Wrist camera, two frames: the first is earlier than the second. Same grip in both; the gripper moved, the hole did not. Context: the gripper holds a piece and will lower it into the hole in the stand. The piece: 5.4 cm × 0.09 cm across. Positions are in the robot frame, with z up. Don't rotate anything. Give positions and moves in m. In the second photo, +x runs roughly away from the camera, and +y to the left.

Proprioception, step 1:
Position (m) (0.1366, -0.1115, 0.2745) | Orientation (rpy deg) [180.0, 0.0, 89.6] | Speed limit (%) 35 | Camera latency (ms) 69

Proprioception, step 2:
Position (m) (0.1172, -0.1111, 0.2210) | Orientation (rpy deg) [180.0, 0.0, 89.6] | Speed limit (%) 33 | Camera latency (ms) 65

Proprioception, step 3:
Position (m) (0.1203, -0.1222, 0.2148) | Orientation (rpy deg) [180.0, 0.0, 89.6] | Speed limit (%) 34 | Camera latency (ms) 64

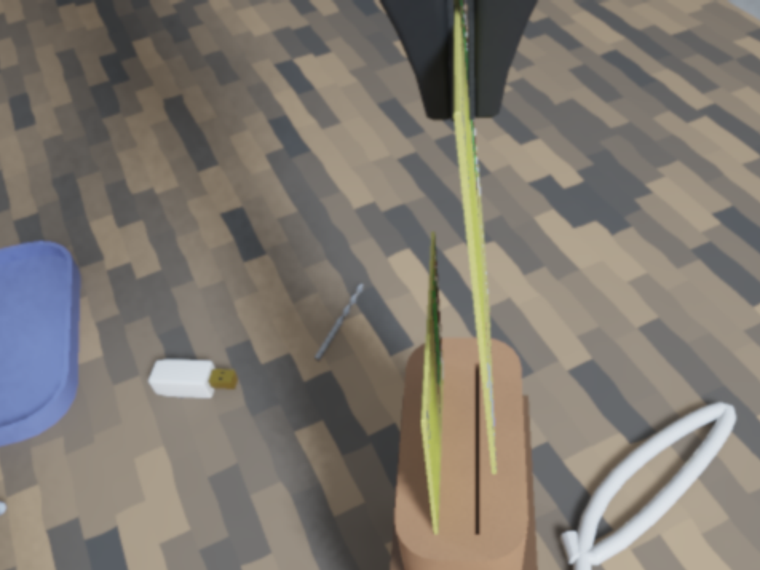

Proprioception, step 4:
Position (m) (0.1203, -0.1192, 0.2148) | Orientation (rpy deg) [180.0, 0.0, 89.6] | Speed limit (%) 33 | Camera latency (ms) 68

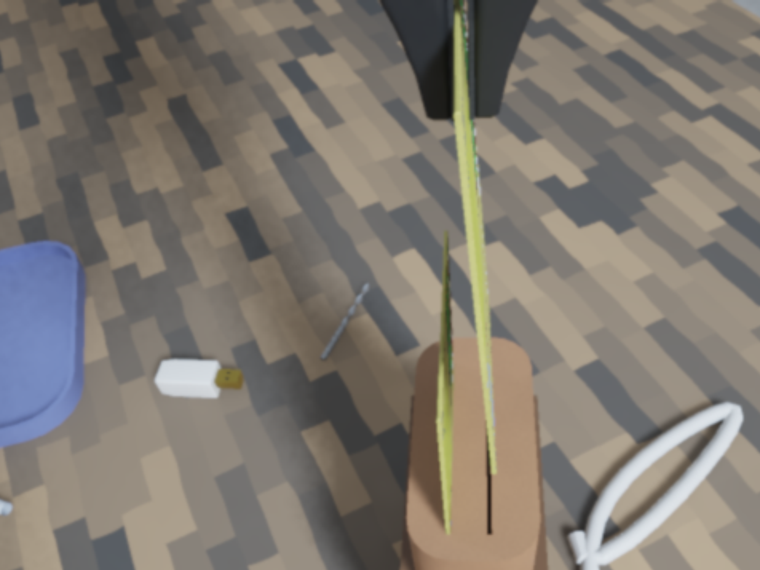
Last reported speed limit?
33%
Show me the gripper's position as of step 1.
(0.1366, -0.1115, 0.2745)
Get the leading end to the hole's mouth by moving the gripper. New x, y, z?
(0.1203, -0.1192, 0.1848)
